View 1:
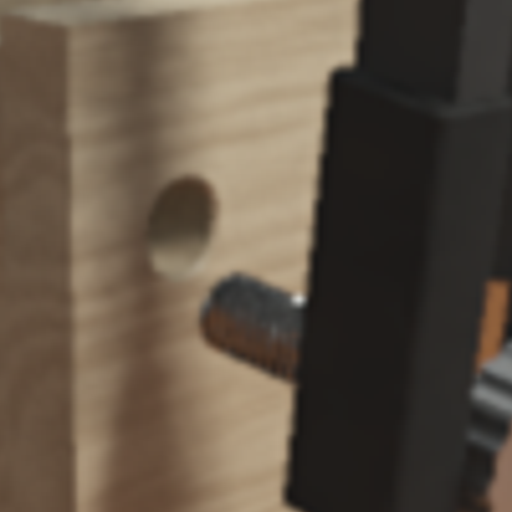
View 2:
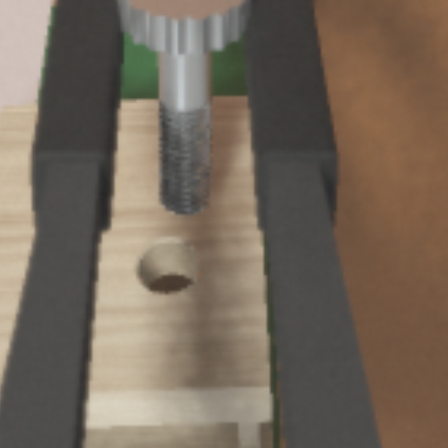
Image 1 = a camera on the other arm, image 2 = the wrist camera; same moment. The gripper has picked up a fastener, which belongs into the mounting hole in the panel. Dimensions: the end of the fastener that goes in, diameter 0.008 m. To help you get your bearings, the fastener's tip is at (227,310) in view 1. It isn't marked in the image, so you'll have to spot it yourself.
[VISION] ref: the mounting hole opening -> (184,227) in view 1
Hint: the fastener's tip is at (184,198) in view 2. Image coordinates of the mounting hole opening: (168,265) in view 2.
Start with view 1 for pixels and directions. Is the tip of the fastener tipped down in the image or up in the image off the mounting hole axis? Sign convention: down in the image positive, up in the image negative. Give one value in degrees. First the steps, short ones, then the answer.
Tip at (227,310)
30 mm back along its center line: (479,424)
If it were straight, that would be at (496,380)
The difference has a component of 46.5 px down in the image
At about 11.49 px/mm, that's 46.5 / 11.49 = 4.0 mm
Its back end leans asin(4.0 / 30) = 8° that way, so its tip points up in the image
So: -8

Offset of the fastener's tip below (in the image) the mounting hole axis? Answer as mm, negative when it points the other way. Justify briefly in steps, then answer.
Tip at (227,310), mounting hole at (184,227)
Gap along the axis ≈ 7.7 mm
Pushed straight in, it lands at (162,293)
Its miss has a component of 69.6 px down in the image
Scale that way ≈ 10.7 px/mm
Offset = 69.6 / 10.7 = 6.5 mm
So: 6.5

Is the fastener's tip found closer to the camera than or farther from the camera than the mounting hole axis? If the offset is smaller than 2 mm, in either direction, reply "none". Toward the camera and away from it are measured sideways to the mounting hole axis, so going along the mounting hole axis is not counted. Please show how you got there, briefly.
View 1: tip at (227,310), mounting hole at (184,227)
View 2: tip at (184,198), mounting hole at (168,265)
Let g be the gap along the axis, d the offset away from view 1's camera, and s the offset downward in view 1
s ≈ 6.5 mm
In view 1 it looks 5.3 mm out along the axis: 0.77 g + 0.64 d - 0.01 s = 5.3
In view 2 it looks 3.6 mm across the axis (right is positive): -0.89 d + 0.45 s = 3.6
Solving: g = 7.6 mm, d = -0.8 mm
So: none

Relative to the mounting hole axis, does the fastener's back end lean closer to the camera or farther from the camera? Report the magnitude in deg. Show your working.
If it were straight, the fastener would be seen about 52° from end-on
It's seen about 51° from end-on
Its back end leans 52 - 51 = 1° closer to the camera, so its tip points farther from the camera
So: 1 deg closer
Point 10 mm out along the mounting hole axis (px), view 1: (269,248)
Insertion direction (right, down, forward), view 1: [-0.88, -0.24, 0.41]
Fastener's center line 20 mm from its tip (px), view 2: (184,91)
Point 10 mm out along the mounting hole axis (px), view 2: (163,220)
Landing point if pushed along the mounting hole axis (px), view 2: (188,232)
